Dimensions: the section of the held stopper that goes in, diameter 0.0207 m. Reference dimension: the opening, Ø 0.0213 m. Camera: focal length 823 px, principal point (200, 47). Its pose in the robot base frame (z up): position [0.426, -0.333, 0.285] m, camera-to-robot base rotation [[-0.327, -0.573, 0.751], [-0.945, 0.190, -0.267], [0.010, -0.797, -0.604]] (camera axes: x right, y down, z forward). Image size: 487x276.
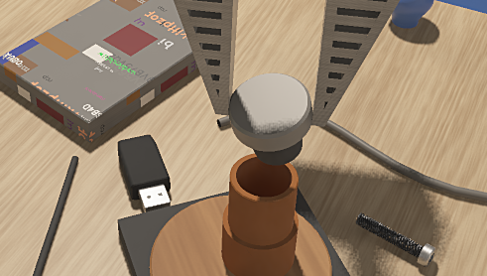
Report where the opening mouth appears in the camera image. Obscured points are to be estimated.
(264, 176)

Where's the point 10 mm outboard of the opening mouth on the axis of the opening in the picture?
(265, 157)

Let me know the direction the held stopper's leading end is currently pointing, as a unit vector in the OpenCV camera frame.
[0.20, 0.67, 0.71]

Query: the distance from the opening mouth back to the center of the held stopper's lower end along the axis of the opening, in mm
17.3 mm

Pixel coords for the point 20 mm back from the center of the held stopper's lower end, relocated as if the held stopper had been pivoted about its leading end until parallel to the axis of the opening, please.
(281, 103)

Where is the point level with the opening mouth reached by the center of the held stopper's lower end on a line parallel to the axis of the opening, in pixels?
(274, 178)

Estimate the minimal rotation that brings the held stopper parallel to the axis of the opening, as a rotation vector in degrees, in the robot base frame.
[15, 5, 0]

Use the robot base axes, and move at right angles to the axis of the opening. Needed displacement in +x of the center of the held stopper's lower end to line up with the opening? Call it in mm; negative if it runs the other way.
+2.2

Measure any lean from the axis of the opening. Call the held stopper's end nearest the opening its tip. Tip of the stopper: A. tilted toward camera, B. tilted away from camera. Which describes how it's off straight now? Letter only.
B

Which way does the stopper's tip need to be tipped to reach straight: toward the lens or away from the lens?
Toward the lens, by 11°.

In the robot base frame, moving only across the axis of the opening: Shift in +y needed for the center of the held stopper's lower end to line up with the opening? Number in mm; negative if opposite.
+3.5

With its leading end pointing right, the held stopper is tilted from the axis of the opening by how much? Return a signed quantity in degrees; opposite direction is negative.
+11

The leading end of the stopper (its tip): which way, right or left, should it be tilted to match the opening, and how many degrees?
Left, 11°
